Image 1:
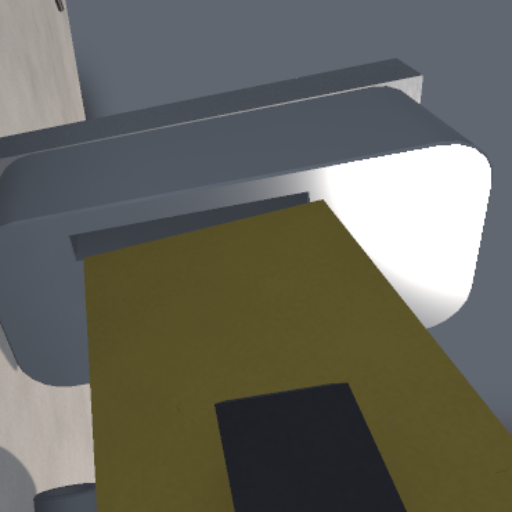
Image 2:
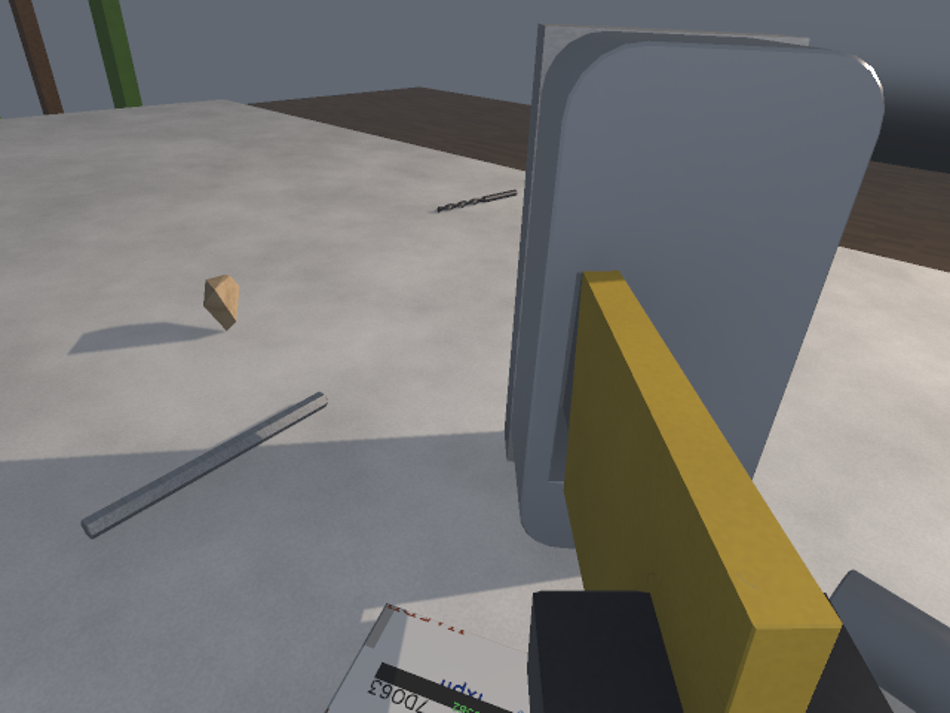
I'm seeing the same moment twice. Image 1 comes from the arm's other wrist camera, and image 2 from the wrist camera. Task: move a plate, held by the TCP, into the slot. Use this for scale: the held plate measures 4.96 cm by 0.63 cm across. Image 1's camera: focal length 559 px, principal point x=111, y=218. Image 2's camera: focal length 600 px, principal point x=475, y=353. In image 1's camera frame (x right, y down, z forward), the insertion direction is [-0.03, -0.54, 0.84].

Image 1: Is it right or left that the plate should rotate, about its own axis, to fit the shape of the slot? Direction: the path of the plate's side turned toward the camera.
right
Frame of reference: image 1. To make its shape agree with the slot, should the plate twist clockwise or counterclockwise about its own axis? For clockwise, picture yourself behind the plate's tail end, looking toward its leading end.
clockwise
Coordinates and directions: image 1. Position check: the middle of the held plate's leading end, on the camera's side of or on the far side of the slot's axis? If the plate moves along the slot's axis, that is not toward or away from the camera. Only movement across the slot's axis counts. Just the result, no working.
far side
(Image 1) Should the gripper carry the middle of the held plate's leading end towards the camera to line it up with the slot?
yes
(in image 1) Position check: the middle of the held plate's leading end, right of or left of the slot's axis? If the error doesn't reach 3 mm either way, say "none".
none
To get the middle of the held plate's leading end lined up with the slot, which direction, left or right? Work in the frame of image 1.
left
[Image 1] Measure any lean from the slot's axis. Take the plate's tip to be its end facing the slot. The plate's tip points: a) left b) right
a
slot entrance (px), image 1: x=188, y=228
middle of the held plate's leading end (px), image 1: x=203, y=240
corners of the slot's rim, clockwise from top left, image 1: x=69, y=236, x=308, y=192, x=308, y=220, x=76, y=262
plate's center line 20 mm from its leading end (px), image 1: x=228, y=304
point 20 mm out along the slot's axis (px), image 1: x=204, y=289
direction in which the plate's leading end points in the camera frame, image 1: [-0.07, -0.53, 0.85]
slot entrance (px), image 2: x=579, y=389
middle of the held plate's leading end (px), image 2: x=588, y=391
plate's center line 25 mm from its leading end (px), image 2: x=616, y=474
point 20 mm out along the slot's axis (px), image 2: x=597, y=454
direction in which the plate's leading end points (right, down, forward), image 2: [-0.01, -0.47, 0.88]
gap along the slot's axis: 4.2 mm
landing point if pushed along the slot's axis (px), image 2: x=584, y=379
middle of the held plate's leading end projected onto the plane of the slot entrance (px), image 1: x=200, y=229
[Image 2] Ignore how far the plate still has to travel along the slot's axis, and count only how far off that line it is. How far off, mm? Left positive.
-1.6 mm
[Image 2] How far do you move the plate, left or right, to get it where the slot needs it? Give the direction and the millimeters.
1.6 mm left
